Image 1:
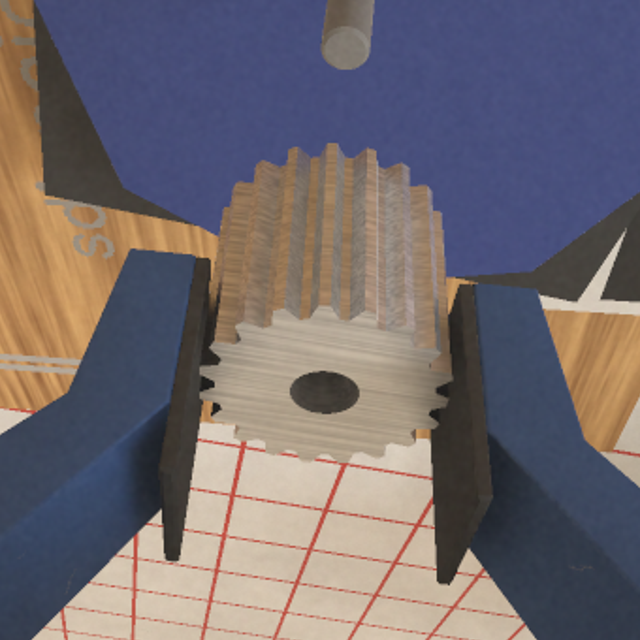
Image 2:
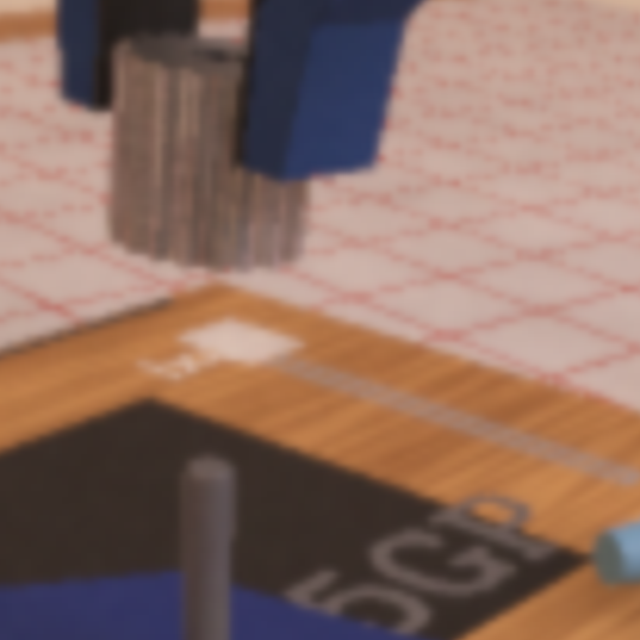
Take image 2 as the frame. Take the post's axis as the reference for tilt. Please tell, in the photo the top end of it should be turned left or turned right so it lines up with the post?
left
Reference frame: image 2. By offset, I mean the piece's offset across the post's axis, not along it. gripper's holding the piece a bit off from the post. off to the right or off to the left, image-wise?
to the left
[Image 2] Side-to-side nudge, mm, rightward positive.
1 mm
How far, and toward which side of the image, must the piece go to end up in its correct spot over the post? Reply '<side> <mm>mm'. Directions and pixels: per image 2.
right 1mm
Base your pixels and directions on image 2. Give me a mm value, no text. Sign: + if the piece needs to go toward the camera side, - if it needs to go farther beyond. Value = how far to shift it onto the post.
-2
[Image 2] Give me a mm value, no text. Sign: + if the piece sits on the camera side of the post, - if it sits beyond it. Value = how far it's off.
2
